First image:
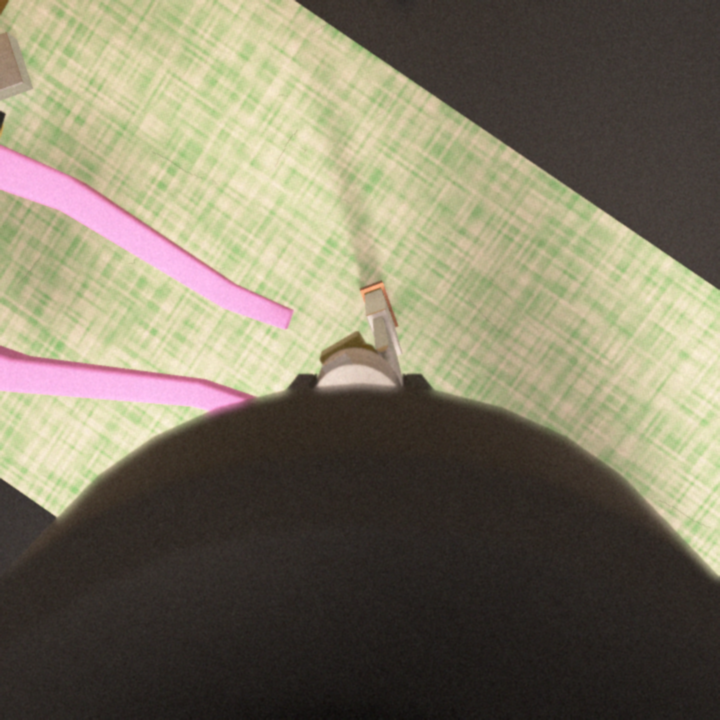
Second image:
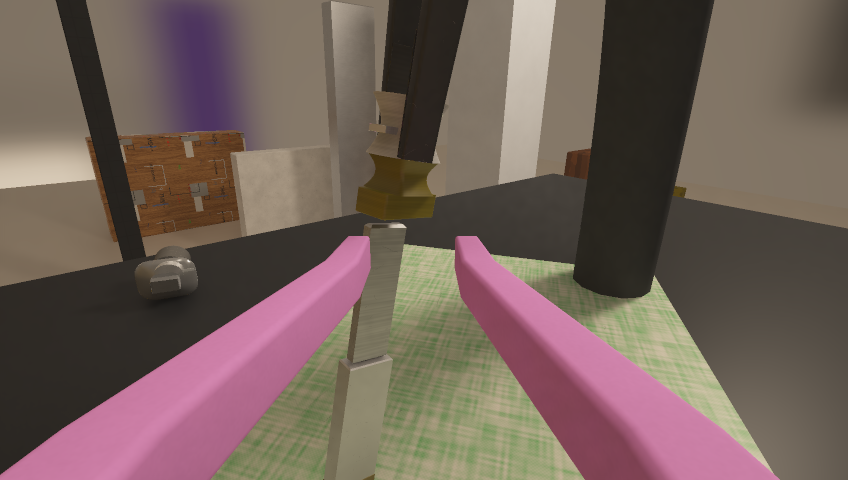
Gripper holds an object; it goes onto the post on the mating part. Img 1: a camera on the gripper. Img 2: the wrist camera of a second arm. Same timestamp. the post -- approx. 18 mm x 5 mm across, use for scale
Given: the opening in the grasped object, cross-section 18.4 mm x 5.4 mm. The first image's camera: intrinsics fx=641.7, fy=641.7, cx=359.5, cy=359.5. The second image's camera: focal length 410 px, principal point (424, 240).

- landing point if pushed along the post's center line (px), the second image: (392, 230)
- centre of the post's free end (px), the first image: (390, 370)
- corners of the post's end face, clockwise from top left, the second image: (369, 222), (399, 222), (402, 224), (372, 224)
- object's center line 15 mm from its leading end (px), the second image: (401, 175)
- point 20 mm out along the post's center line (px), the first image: (393, 386)
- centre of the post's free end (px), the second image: (386, 223)
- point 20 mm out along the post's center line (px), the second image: (393, 175)
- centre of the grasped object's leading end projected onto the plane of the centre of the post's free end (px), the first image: (360, 370)
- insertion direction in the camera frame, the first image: [0.00, -0.24, 0.97]
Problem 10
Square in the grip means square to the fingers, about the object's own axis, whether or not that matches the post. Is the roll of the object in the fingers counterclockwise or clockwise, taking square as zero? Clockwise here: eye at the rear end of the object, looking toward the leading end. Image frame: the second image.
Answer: counterclockwise
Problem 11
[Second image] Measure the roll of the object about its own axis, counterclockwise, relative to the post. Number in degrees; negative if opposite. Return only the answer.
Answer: 10
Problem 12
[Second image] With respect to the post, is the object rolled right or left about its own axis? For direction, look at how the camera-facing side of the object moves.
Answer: right
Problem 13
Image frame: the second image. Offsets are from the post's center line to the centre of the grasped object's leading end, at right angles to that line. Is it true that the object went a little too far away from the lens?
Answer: No
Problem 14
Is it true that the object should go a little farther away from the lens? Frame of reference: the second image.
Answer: Yes
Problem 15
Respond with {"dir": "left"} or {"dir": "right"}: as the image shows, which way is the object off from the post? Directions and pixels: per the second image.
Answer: {"dir": "right"}
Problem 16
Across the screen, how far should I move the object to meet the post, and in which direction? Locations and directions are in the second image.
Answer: 3 mm to the left
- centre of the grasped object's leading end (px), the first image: (360, 374)
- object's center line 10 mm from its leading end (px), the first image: (360, 382)
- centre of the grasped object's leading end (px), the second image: (395, 214)
